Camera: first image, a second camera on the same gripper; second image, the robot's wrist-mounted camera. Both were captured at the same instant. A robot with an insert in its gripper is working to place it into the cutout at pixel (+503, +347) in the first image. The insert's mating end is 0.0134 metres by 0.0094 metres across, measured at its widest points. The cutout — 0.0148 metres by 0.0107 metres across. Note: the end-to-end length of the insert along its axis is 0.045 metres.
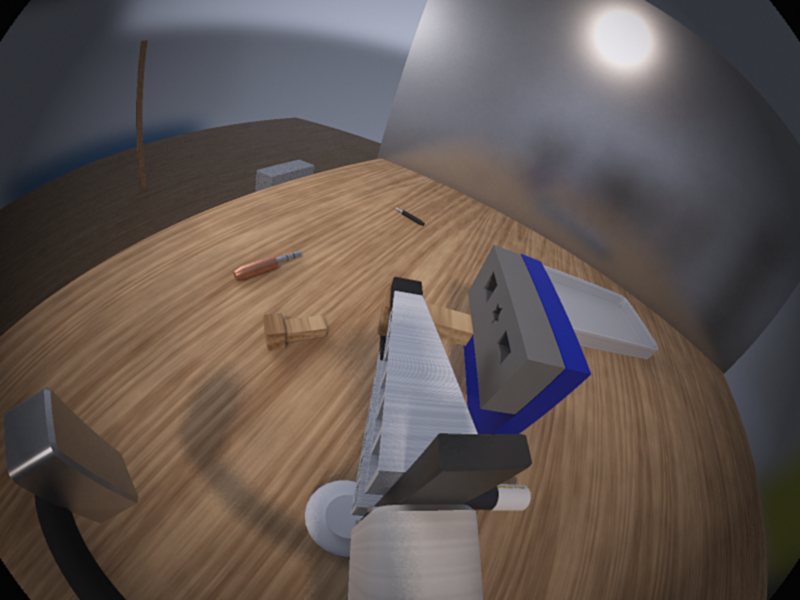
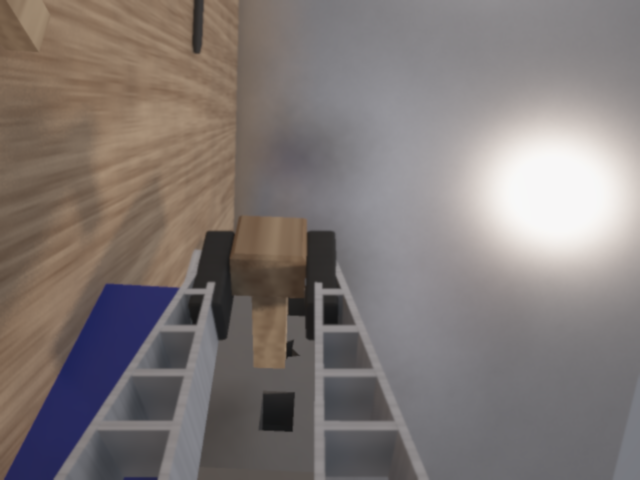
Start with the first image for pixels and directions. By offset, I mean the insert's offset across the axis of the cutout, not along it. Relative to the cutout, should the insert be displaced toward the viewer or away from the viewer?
Toward the viewer
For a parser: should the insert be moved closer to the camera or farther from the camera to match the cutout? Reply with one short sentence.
It should be moved closer to the camera.
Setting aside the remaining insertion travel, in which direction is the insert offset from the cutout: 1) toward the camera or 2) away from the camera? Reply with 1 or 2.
2
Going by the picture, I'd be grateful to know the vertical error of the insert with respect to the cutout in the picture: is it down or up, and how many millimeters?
Up, 4 mm
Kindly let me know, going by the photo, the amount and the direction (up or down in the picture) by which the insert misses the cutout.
Up, 4 mm
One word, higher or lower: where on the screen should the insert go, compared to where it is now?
lower
